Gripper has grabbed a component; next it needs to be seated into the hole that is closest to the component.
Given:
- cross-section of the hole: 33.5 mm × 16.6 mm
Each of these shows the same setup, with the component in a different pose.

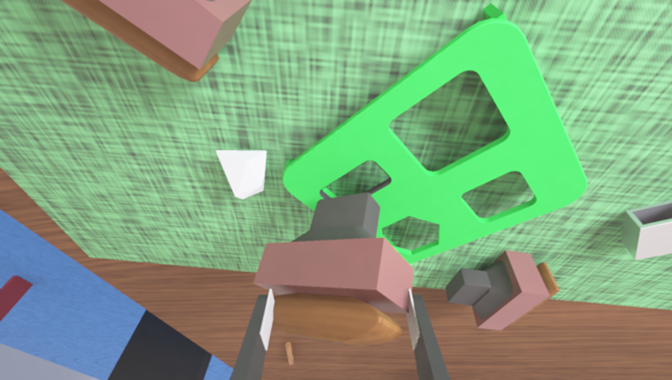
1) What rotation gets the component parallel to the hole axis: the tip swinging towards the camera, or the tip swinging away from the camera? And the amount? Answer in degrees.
away, 14 deg
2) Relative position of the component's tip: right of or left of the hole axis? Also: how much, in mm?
left, 2.5 mm
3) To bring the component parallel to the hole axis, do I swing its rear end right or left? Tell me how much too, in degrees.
right, 7 deg
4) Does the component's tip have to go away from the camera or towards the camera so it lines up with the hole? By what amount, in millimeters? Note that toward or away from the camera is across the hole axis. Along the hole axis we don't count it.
towards, 2.6 mm
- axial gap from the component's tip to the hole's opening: 8.3 mm

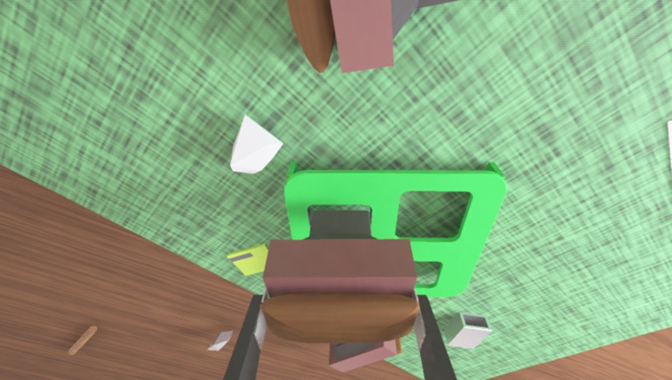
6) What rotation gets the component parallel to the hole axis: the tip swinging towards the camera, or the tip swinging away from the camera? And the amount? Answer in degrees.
away, 3 deg
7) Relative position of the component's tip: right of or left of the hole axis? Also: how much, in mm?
right, 0.5 mm
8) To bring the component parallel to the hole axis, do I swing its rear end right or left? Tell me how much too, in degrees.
left, 2 deg
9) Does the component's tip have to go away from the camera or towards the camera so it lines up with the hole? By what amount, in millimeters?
away, 6.8 mm
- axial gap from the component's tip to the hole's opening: 8.1 mm

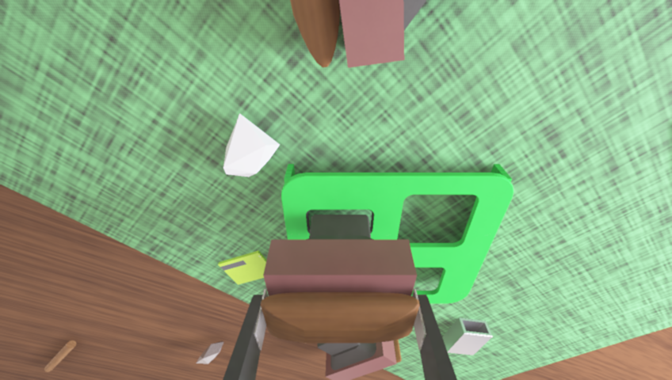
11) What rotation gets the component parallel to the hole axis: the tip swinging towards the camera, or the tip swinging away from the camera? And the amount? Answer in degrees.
0 deg
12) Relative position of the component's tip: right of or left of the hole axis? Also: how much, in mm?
0.0 mm
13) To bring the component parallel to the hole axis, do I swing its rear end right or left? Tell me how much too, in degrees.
0 deg
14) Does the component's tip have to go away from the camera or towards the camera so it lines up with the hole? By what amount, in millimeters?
0.0 mm
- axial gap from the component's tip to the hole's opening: 0.1 mm

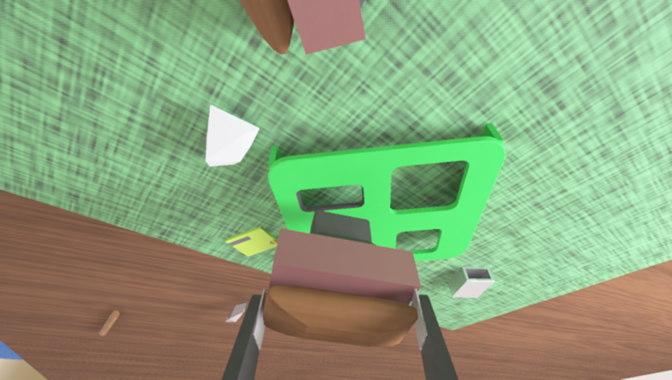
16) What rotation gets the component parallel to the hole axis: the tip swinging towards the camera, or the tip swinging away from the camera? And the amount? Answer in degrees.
towards, 11 deg
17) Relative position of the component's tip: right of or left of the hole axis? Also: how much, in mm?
right, 4.4 mm
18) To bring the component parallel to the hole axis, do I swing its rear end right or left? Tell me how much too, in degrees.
right, 2 deg
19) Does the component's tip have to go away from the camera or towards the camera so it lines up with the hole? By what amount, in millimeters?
towards, 7.3 mm
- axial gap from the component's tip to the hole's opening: 10.6 mm

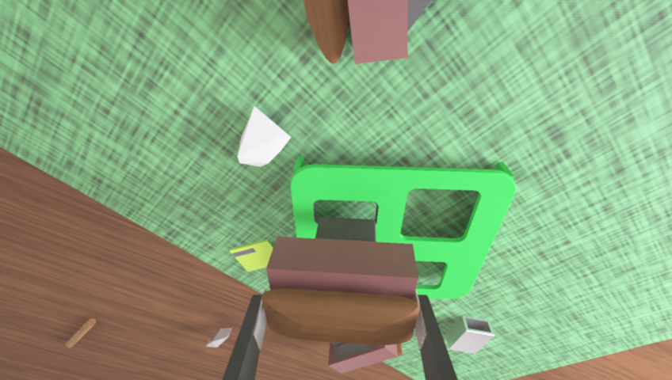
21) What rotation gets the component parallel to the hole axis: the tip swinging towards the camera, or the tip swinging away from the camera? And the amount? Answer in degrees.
towards, 3 deg
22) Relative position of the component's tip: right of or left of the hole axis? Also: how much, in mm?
right, 1.2 mm
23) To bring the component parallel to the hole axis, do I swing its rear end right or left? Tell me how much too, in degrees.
right, 1 deg
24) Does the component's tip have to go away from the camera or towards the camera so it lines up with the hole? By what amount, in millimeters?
towards, 1.7 mm
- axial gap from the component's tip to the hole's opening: 8.5 mm

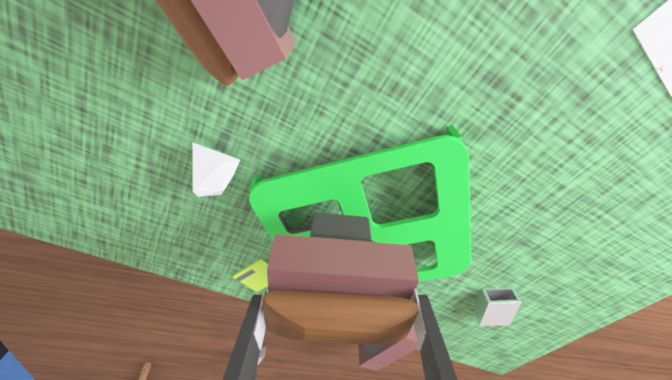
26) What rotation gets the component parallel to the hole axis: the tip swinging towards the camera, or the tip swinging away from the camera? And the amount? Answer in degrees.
0 deg
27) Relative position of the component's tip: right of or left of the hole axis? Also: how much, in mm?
right, 15.4 mm
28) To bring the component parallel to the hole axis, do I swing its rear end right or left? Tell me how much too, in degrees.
0 deg
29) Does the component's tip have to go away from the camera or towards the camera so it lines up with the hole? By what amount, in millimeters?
away, 5.2 mm
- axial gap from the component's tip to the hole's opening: 8.8 mm

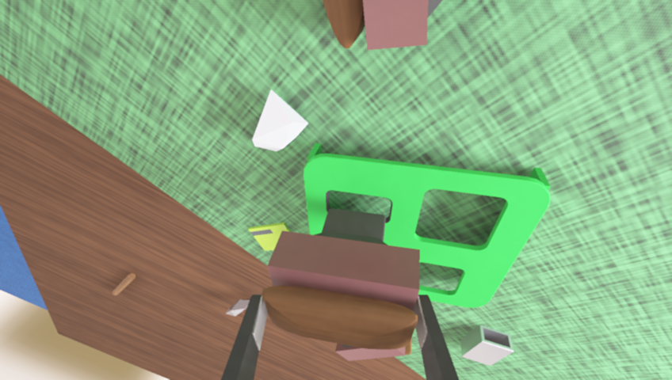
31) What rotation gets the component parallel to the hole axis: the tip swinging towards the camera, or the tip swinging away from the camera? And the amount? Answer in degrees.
0 deg
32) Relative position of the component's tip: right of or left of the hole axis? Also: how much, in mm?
right, 0.9 mm
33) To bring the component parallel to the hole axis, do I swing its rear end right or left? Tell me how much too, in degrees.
left, 2 deg
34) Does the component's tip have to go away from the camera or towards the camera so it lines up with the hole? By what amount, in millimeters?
towards, 2.3 mm
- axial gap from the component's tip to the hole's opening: 7.0 mm

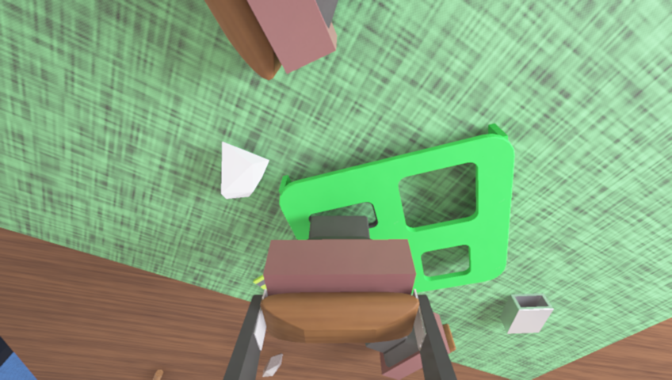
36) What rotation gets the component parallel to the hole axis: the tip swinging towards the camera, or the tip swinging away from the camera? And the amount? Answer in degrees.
towards, 1 deg
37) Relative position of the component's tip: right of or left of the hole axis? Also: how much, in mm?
left, 2.3 mm
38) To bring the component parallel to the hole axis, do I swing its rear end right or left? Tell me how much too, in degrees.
left, 1 deg
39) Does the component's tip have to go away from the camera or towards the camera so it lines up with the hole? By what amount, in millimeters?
towards, 0.5 mm
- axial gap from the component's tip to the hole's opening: 2.1 mm
